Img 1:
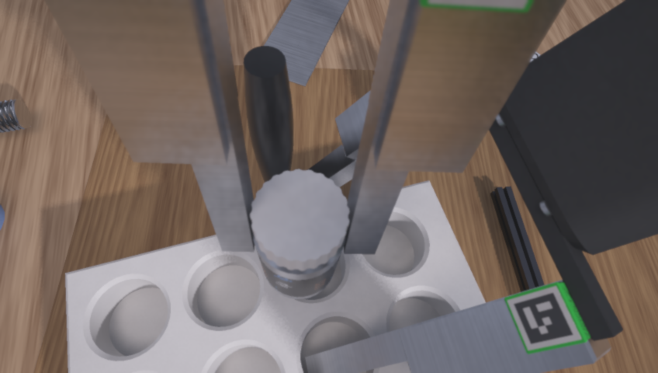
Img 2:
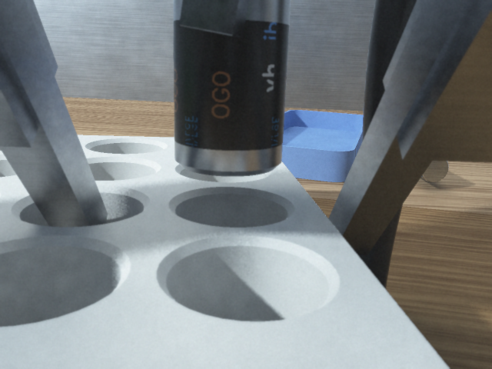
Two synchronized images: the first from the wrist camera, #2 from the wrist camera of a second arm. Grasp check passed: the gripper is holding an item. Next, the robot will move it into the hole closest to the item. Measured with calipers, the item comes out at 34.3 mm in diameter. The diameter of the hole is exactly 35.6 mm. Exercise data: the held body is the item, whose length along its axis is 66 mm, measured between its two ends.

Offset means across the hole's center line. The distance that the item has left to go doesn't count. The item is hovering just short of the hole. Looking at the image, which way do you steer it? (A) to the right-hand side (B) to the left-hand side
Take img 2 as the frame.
A
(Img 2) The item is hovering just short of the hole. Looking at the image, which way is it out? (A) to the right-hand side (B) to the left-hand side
B
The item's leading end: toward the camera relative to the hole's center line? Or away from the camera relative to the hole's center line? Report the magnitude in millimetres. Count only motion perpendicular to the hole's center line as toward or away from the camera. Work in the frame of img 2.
6.8 mm away
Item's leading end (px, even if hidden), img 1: [299, 263]
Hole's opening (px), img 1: [311, 263]
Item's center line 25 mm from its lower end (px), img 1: [299, 248]
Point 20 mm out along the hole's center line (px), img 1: [313, 252]
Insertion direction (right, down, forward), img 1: [-0.06, 0.43, 0.90]
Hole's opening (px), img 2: [232, 204]
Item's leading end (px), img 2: [228, 164]
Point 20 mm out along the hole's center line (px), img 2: [234, 141]
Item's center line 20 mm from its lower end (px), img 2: [229, 102]
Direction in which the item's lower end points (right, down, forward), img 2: [-0.03, 0.96, 0.27]
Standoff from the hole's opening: 11.2 mm
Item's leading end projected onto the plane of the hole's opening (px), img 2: [227, 197]
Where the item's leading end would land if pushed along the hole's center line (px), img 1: [299, 269]
